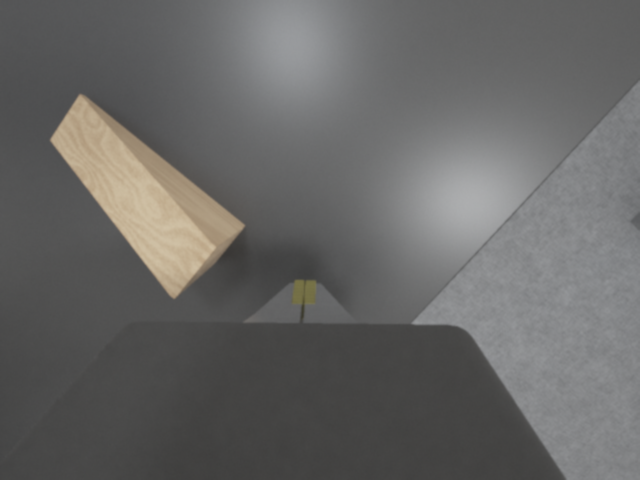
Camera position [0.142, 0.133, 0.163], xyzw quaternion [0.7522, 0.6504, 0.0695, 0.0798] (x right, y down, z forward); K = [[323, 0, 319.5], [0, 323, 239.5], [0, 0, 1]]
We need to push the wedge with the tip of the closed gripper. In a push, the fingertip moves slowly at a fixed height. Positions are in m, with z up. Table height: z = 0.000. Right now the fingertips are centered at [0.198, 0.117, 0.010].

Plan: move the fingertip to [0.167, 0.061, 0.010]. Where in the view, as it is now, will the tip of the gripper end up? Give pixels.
[180, 244]

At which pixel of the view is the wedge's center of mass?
[160, 206]

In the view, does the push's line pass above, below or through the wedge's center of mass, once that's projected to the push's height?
Below it

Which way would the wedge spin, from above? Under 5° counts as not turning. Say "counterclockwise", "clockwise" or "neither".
clockwise
